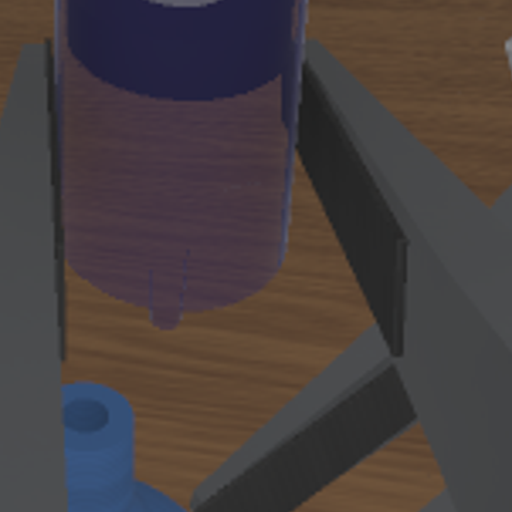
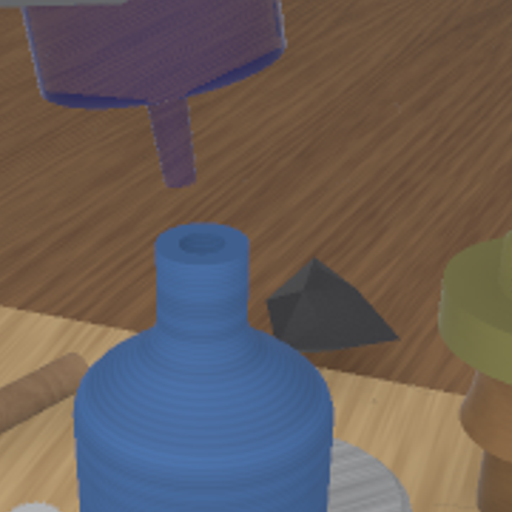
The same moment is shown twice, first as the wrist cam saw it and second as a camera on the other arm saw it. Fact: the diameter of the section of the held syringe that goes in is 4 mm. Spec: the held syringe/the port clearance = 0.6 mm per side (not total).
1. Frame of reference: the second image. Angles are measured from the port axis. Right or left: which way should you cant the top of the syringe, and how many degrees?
Right, 9 degrees
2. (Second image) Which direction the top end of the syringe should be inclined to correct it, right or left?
It should be inclined to the right.
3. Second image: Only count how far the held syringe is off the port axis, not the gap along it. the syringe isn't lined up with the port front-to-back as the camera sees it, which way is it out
forward, toward the camera
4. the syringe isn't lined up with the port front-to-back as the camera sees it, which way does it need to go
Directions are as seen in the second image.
back, away from the camera
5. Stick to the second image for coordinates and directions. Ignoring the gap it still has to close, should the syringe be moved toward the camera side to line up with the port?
No
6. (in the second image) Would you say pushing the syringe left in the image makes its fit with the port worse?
Yes
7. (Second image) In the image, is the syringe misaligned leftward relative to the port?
Yes
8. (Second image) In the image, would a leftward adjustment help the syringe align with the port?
No
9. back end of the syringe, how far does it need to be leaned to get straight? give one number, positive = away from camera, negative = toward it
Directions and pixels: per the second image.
-2°
